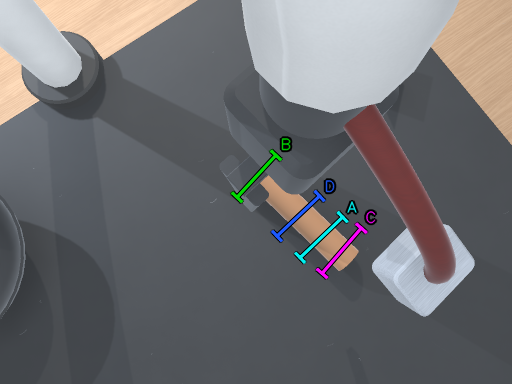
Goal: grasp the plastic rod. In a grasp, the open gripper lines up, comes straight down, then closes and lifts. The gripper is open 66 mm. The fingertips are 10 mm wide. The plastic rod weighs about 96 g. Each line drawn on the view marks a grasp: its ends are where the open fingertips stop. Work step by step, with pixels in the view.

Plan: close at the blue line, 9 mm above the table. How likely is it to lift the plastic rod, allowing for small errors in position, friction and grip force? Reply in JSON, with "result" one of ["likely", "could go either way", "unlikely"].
Open fingertips: [276, 236] and [319, 196]
Way in: clear.
The fingers overlap it by 22 mm from their tips.
Width at the pads: 30 mm
Once gripped, the pads press on it head-on.
Weight: about 96 g
Center of mass: [299, 214], 0 mm horizontally from the middle of where it's gripped
The pads can hold that.
Answer: {"result": "likely"}
